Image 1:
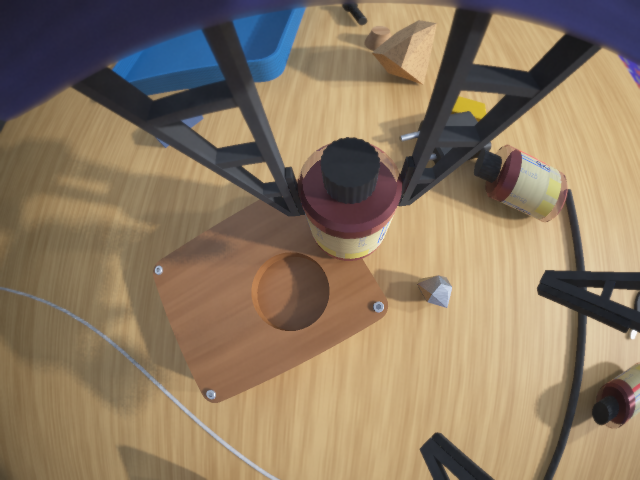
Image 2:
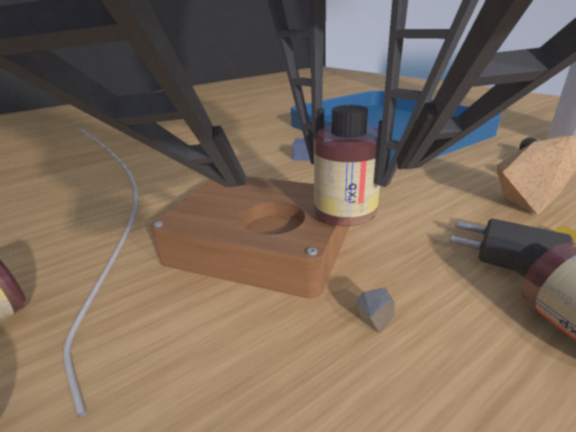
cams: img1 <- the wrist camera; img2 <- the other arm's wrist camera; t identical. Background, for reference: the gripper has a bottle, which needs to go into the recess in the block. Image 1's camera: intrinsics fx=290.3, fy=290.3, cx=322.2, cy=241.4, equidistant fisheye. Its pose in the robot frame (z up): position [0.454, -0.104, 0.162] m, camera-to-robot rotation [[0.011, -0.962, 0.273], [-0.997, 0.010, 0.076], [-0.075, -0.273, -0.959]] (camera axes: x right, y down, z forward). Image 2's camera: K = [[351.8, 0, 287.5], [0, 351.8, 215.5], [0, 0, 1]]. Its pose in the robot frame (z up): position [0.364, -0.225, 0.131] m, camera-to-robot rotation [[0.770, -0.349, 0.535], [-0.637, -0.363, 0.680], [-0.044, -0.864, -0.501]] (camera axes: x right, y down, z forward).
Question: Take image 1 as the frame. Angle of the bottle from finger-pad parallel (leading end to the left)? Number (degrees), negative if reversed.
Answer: 0
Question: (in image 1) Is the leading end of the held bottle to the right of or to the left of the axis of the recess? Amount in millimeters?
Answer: 28.8 mm right
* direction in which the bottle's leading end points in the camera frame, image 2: [0.04, 0.86, 0.50]
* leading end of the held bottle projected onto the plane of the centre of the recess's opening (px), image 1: (348, 227)
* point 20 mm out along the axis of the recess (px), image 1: (280, 285)
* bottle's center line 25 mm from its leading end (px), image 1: (349, 205)
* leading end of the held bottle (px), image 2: (345, 211)
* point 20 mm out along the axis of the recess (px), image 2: (270, 186)
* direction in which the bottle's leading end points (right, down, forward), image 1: [0.07, 0.27, 0.96]
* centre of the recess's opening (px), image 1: (289, 291)
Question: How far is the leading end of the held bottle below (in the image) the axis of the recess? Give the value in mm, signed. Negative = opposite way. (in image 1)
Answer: -31.3
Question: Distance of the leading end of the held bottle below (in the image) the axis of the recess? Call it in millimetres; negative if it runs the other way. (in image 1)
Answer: -31.3
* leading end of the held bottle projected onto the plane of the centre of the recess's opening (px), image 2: (345, 215)
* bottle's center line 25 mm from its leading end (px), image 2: (347, 172)
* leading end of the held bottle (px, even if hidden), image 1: (348, 225)
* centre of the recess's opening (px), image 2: (273, 217)
